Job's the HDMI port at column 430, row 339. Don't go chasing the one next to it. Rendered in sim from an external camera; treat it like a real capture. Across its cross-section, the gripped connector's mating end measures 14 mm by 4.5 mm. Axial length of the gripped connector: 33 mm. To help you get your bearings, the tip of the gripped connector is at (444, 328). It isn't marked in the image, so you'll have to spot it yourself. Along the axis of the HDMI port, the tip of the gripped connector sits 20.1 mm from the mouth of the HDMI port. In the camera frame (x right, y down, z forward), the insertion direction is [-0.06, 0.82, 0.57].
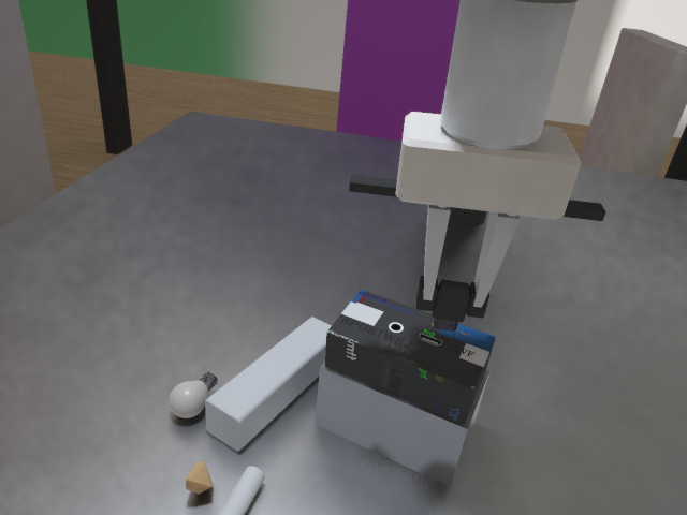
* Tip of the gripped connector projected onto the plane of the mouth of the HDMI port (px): (439, 352)

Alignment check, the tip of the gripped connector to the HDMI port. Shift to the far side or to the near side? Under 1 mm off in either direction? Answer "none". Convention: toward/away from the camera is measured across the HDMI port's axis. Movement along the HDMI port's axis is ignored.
Far side

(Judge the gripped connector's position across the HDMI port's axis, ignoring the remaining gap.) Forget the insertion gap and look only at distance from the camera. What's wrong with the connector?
Too close to the camera.

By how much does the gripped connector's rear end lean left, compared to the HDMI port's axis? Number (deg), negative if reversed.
-1

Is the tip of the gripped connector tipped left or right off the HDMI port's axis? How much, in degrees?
1 degree left
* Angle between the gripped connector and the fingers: 3 degrees
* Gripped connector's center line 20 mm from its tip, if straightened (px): (450, 303)

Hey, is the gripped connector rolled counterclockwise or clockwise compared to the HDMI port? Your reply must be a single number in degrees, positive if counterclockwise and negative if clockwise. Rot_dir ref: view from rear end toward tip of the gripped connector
19

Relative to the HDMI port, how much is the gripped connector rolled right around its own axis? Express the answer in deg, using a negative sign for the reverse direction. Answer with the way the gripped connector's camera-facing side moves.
19
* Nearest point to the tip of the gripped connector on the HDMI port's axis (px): (434, 316)

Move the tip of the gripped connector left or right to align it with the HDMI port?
Left

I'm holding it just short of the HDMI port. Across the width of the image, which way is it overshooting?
To the right.
